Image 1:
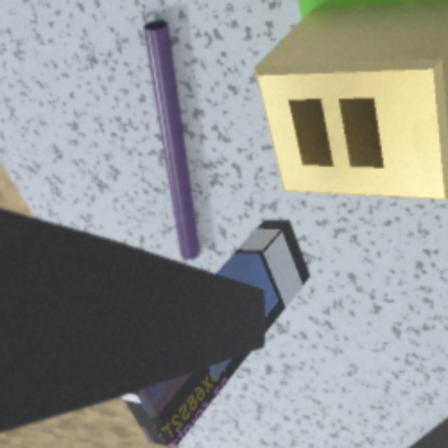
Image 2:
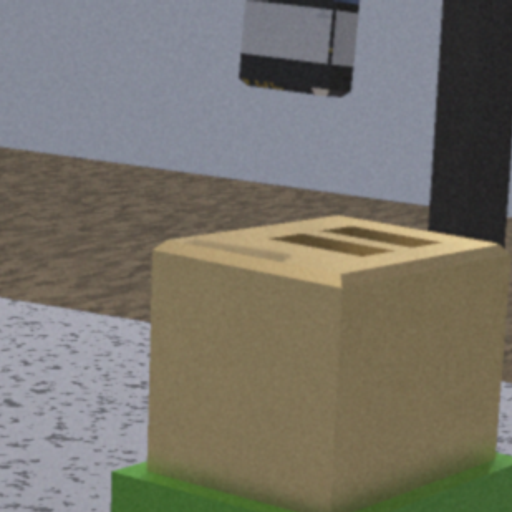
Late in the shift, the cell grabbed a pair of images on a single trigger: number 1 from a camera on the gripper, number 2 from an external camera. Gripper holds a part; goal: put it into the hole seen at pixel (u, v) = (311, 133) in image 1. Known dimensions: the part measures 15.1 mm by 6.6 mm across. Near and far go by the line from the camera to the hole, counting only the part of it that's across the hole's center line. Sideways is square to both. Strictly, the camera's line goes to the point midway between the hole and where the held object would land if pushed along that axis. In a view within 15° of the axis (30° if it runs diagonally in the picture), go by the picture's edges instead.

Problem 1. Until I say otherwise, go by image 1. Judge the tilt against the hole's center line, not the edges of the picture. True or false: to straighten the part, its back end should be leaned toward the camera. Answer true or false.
true
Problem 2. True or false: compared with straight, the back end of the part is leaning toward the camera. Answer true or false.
false
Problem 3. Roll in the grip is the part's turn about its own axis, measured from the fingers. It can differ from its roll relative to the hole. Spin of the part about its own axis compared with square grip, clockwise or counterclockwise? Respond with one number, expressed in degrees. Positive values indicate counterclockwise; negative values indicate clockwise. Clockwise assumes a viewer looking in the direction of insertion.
0
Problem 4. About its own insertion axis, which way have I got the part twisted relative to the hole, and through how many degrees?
Counterclockwise, through 8 degrees.
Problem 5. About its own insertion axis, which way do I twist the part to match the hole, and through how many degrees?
Clockwise, through 8 degrees.
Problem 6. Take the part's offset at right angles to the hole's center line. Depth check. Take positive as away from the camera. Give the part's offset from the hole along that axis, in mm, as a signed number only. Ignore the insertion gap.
+13
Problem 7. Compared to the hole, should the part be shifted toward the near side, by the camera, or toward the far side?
Toward the near side, 13 mm.
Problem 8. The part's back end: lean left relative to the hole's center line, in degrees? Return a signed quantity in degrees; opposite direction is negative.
3
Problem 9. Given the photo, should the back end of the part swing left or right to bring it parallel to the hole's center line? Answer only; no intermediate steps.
Right
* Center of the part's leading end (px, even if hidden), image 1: (290, 245)
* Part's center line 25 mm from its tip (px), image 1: (229, 317)
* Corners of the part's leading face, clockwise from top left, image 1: (271, 220), (289, 220), (308, 269), (290, 268)
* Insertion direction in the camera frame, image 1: [0.48, -0.65, 0.59]
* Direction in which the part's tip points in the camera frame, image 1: [0.54, -0.64, 0.55]
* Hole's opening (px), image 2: (381, 236)
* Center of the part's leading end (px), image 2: (294, 91)
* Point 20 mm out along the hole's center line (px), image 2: (389, 97)
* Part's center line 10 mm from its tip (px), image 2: (300, 22)
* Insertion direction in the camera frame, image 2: [-0.08, 0.96, 0.25]
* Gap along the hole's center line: 19 mm
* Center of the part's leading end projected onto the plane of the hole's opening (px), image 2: (288, 219)
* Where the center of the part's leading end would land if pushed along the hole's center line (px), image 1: (324, 198)
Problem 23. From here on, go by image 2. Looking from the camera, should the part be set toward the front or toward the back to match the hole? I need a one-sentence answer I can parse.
It should be set toward the front.
